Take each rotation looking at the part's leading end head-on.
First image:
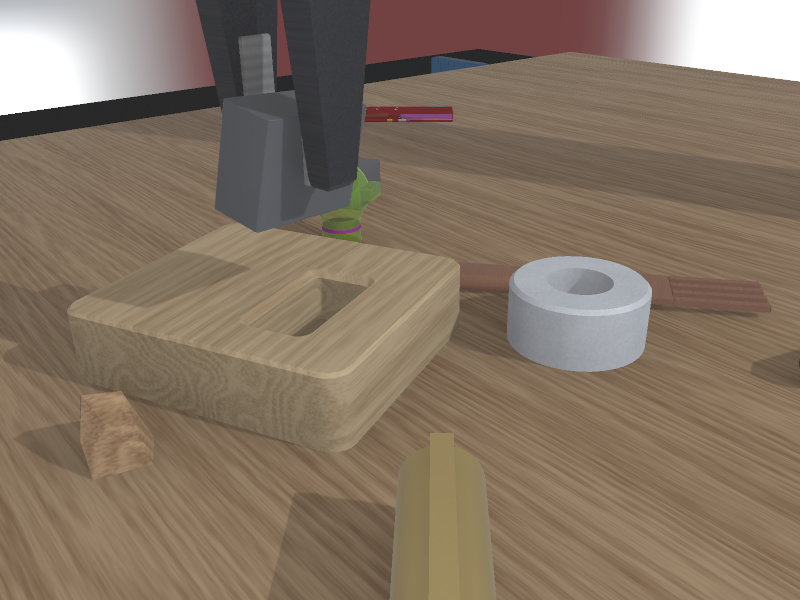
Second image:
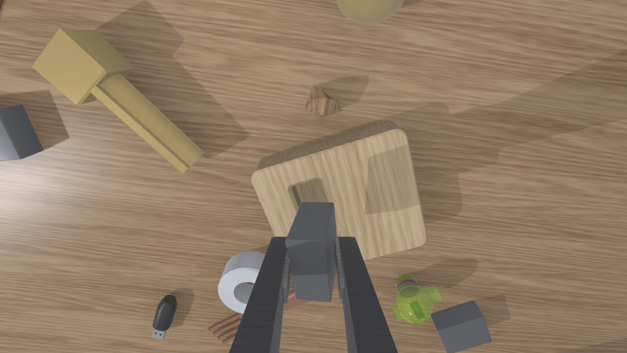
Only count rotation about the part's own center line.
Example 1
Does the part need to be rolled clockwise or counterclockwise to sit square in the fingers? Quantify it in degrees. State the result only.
6° counterclockwise
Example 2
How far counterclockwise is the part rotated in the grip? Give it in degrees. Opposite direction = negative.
-6
